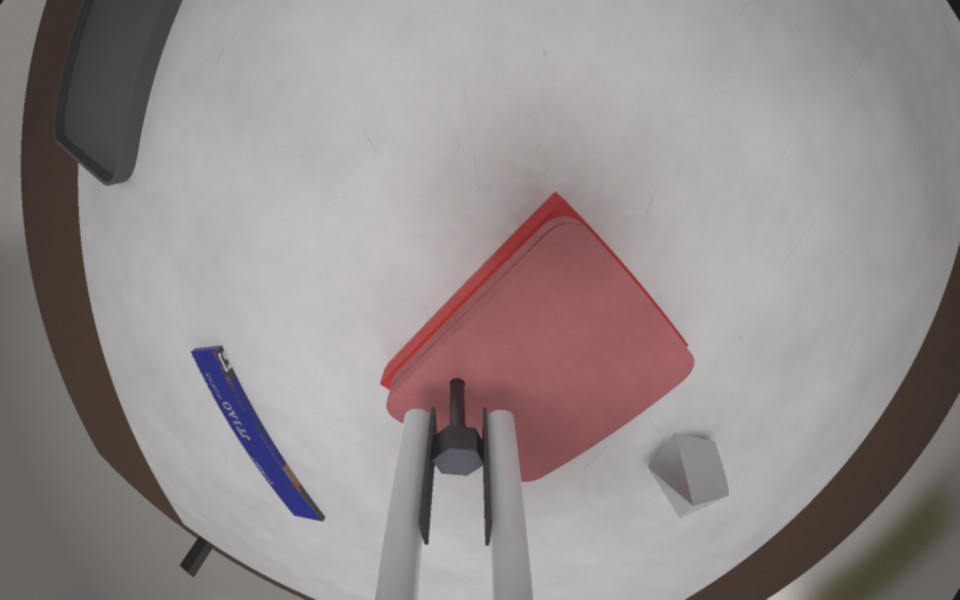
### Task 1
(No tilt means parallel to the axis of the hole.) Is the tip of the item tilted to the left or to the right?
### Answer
The tip is tilted to the left.
